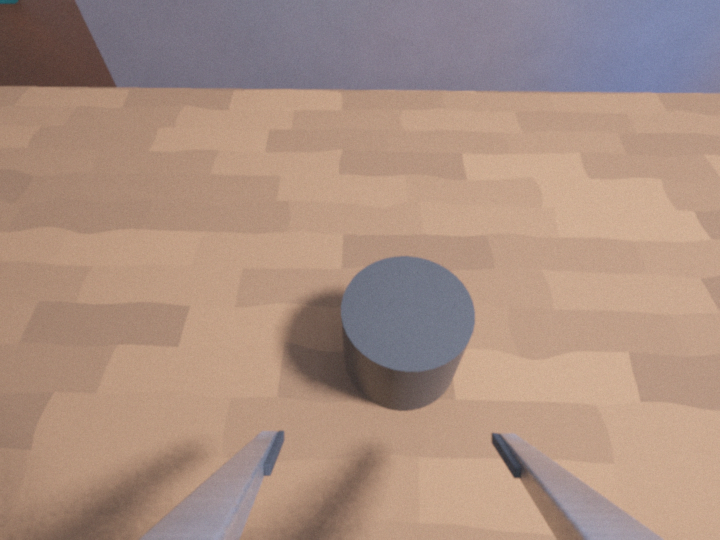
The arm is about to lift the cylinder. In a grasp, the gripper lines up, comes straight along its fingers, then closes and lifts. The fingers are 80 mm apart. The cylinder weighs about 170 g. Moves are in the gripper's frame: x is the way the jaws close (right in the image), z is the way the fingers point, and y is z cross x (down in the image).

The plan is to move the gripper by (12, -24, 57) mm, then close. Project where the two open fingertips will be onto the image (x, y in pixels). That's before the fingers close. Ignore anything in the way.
(328, 341) and (484, 342)

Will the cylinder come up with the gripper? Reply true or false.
true
